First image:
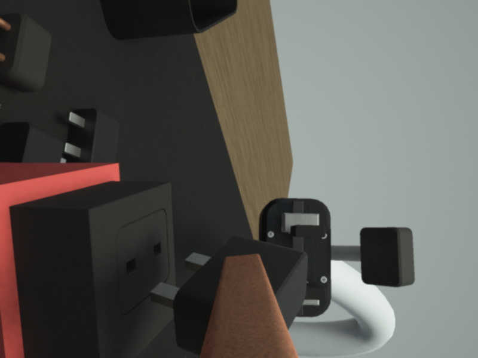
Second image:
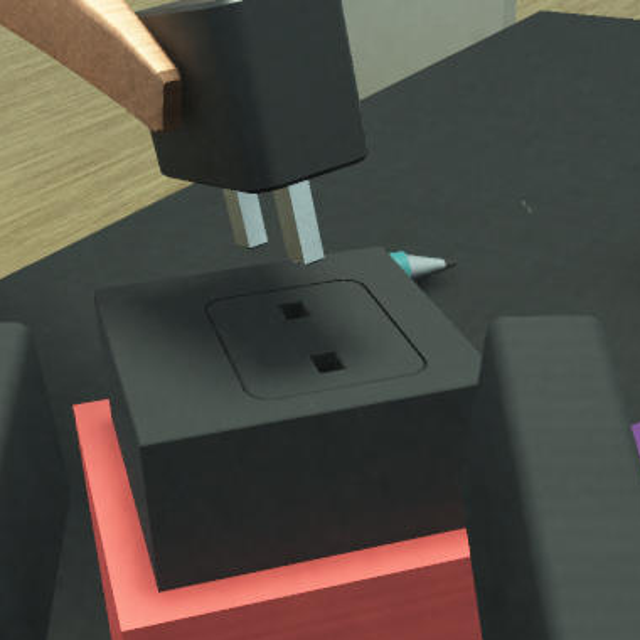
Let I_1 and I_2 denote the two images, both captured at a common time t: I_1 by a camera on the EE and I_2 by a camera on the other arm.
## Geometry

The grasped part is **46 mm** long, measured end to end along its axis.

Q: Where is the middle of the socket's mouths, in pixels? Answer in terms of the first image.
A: (145, 257)

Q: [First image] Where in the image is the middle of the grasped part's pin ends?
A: (172, 274)

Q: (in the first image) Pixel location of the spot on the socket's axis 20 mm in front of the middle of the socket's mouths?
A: (191, 260)

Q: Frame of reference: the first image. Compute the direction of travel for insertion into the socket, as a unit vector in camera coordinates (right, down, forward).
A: [-0.96, -0.01, 0.27]

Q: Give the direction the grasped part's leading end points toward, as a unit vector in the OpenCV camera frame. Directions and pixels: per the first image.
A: [-0.89, -0.16, 0.43]

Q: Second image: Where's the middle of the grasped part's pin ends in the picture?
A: (278, 252)

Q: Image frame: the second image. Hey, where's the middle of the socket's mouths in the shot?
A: (309, 333)

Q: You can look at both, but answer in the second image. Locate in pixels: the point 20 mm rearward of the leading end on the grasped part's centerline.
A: (254, 147)

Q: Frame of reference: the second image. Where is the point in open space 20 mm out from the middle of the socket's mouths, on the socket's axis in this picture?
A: (306, 236)

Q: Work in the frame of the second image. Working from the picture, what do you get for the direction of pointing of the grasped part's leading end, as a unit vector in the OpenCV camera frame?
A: [0.21, 0.90, 0.38]

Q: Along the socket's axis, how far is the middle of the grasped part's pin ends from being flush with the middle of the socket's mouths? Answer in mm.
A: 14.7 mm

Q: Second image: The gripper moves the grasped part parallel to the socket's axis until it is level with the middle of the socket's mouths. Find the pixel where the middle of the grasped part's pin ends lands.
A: (281, 322)

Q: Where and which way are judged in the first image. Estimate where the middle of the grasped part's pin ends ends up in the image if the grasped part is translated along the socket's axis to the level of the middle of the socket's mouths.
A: (138, 271)

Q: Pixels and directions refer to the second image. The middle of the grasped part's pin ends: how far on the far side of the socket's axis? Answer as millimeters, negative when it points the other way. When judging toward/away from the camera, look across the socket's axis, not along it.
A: +5.2

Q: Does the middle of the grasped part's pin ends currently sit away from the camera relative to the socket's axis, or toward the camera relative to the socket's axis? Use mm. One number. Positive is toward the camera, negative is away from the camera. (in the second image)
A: -5.2

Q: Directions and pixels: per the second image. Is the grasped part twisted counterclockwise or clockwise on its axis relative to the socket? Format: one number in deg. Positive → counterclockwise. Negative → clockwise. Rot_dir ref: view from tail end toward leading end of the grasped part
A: +14

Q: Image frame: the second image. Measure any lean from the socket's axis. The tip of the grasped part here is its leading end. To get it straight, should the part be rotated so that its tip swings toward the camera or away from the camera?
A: Away from the camera

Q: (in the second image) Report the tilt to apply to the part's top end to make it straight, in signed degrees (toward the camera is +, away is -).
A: +9°

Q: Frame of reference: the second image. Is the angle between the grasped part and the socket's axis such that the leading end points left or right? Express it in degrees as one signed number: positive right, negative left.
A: +10

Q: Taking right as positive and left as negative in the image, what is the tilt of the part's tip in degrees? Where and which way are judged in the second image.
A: 10°

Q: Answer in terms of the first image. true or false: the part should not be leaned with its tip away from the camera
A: true

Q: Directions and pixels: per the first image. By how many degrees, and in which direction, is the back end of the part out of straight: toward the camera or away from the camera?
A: 8°, toward the camera
